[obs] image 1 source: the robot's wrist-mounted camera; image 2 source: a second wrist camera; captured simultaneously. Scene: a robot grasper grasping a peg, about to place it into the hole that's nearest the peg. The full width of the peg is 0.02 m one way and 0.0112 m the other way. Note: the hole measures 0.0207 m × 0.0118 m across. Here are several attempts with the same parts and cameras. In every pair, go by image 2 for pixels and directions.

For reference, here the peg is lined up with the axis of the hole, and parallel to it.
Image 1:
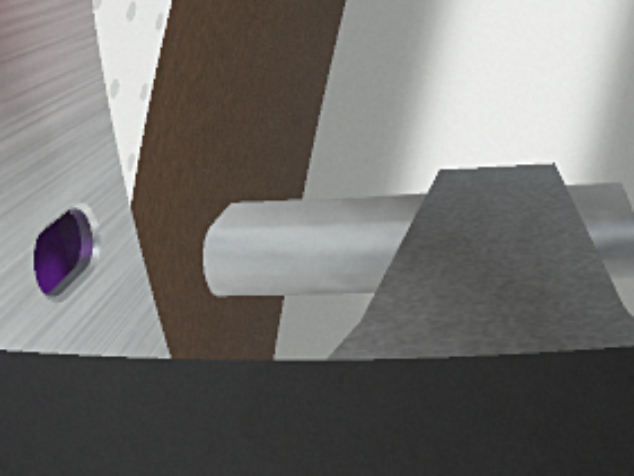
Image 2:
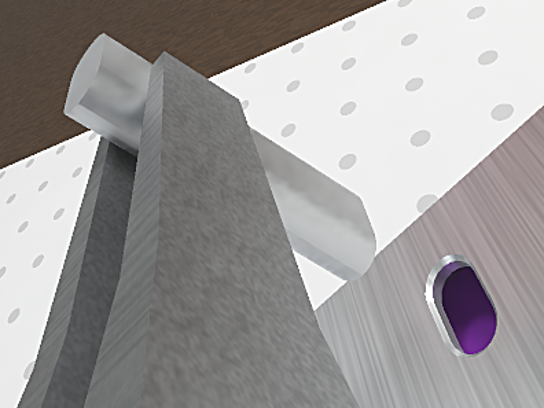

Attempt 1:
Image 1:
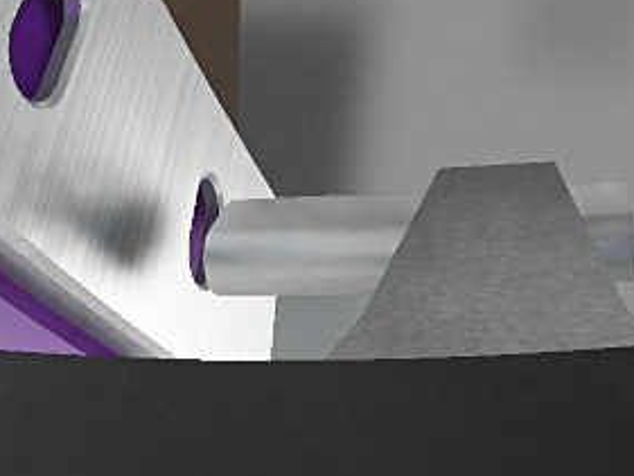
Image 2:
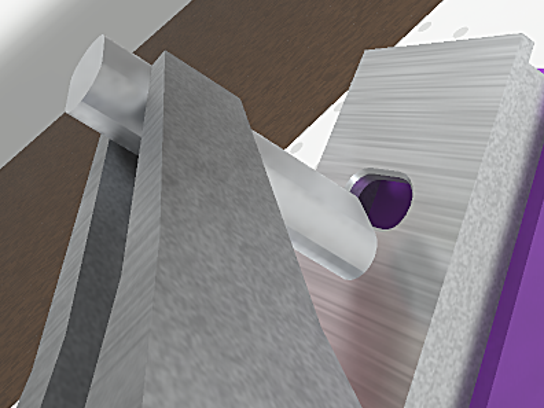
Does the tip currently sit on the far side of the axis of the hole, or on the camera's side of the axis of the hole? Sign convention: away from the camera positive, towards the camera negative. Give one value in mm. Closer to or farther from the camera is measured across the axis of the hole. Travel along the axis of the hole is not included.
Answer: -11
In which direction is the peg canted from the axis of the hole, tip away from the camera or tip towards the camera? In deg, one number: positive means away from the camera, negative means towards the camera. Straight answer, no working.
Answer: 0
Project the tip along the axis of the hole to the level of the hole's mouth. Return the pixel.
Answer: (383, 256)

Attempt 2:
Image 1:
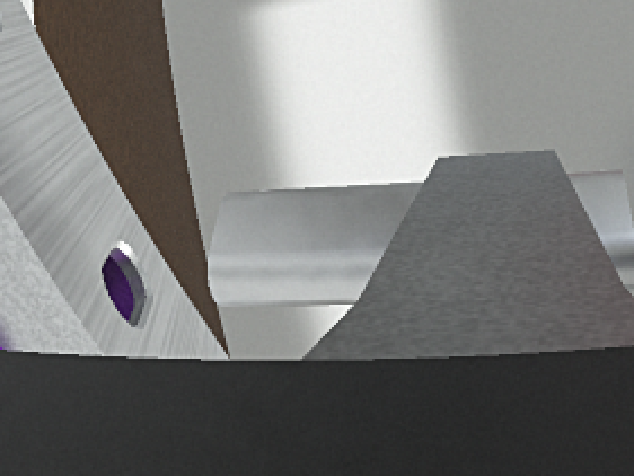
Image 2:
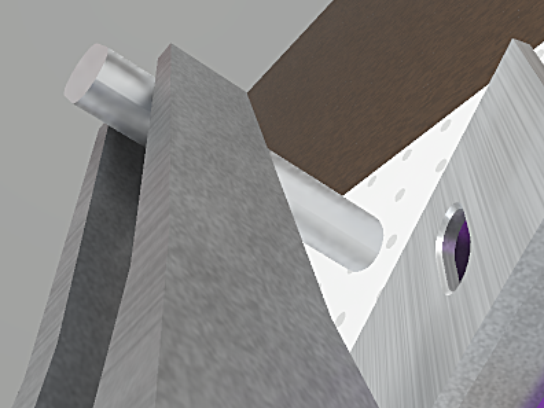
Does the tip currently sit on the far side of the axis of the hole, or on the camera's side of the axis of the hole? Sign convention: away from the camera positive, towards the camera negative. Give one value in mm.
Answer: -9
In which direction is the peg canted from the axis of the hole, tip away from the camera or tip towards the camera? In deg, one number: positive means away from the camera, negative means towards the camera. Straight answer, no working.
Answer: 25
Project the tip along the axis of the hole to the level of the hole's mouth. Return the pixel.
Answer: (458, 282)

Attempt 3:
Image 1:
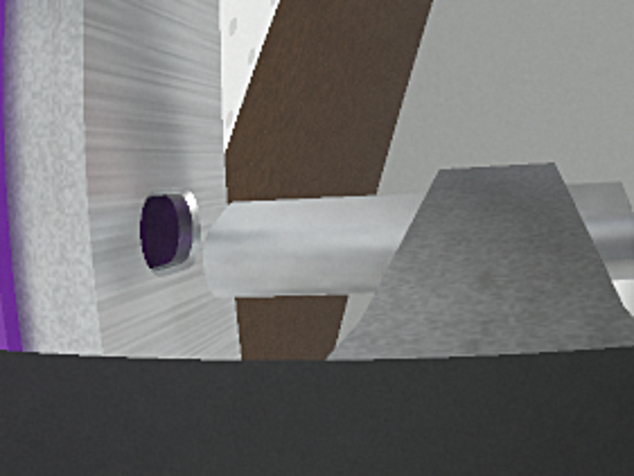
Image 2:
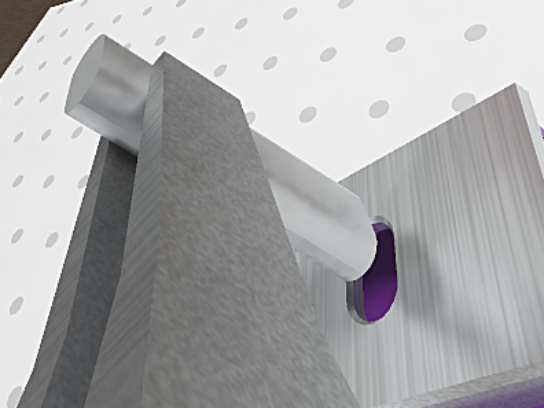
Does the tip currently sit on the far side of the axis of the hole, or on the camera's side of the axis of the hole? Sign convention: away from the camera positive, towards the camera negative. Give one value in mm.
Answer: -1
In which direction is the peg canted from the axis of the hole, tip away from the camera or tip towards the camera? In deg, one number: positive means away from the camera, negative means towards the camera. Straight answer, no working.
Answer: 0
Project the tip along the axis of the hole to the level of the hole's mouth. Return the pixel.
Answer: (381, 255)

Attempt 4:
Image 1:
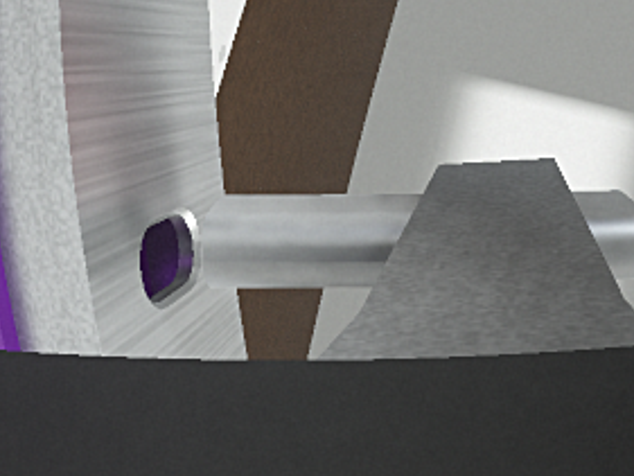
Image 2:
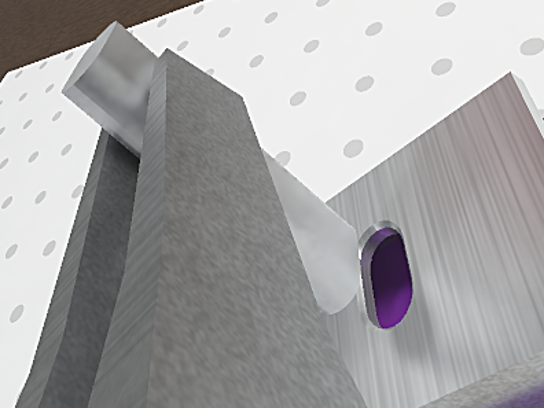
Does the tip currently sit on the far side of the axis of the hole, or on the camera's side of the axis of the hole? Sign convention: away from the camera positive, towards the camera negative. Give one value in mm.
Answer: 1
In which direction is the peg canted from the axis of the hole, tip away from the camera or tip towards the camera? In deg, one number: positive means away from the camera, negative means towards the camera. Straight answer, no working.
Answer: -4
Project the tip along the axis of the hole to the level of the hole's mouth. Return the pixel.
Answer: (371, 288)

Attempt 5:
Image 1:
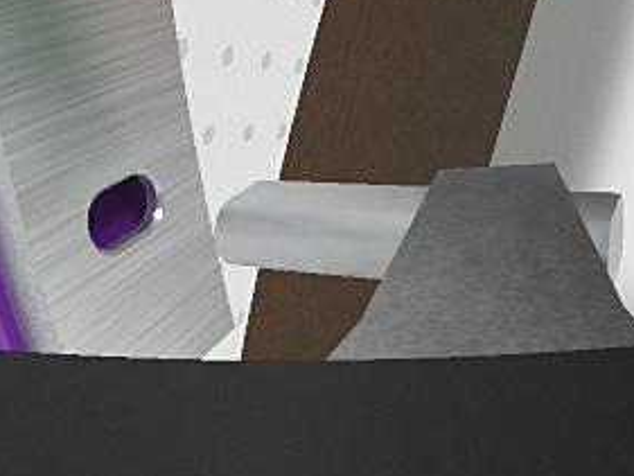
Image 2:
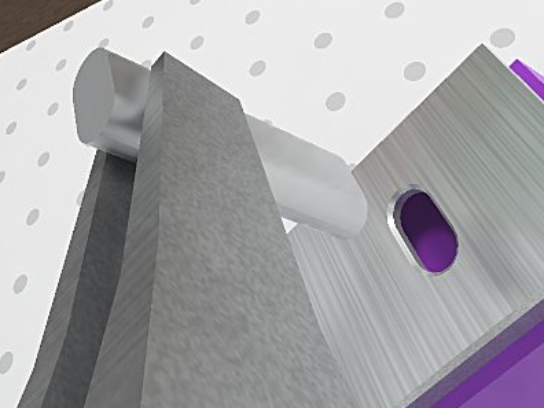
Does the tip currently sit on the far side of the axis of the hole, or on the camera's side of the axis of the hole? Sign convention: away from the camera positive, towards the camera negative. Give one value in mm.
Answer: 0
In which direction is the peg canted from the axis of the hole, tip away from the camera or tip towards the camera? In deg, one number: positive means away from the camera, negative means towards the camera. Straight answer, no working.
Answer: 0
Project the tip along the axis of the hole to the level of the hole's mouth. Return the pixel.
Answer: (420, 229)
